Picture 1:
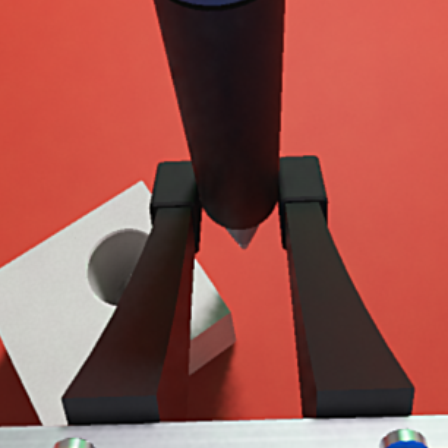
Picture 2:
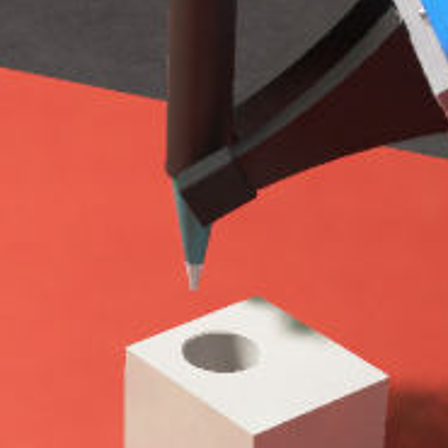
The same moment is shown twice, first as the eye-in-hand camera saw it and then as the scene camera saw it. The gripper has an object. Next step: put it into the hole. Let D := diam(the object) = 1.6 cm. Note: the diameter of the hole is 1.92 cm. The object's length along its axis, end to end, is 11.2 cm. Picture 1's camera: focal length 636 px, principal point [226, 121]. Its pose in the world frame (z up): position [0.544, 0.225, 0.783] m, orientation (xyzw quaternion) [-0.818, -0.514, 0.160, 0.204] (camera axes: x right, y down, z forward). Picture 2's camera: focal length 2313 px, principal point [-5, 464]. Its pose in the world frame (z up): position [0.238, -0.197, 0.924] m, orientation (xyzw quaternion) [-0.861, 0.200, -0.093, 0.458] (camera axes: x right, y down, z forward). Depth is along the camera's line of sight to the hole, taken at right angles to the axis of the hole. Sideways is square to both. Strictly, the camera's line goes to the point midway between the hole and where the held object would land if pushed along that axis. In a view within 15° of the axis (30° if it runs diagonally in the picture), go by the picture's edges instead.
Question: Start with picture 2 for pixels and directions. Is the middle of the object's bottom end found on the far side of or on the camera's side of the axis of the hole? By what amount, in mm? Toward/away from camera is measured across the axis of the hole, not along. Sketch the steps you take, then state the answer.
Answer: Picture 2: leading end at [193, 289], hole at [222, 350]
Picture 1: leading end at [244, 246], hole at [124, 267]
Let g be the gap along the axis, d the offset away from picture 2's camera, and s the offset to the right in picture 2
s ≈ -7.7 mm
In picture 2 it looks 15.3 mm out along the axis: 0.85 g + 0.52 d = 15.3
In picture 1 it looks -12.4 mm out along the axis: 0.35 g - 0.61 d - 0.71 s = -12.4
Solving: g = 0.1 mm, d = 29.3 mm
Answer: far side, 29.3 mm
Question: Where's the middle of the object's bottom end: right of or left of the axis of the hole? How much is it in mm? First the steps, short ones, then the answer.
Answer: Leading end at [193, 289], hole at [222, 350]
Gap along the axis ≈ 0.2 mm
Pushed straight in, it lands at [193, 290]
Its miss has a component of 31.0 px left
Scale that way ≈ 4.04 px/mm
Offset = 31.0 / 4.04 = 7.7 mm
Answer: left, 7.7 mm
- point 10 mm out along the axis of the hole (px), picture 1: [116, 254]
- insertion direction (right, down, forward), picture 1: [0.05, 0.50, 0.87]
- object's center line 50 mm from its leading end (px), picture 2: [199, 109]
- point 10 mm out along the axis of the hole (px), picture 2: [224, 315]
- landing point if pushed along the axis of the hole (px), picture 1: [244, 246]
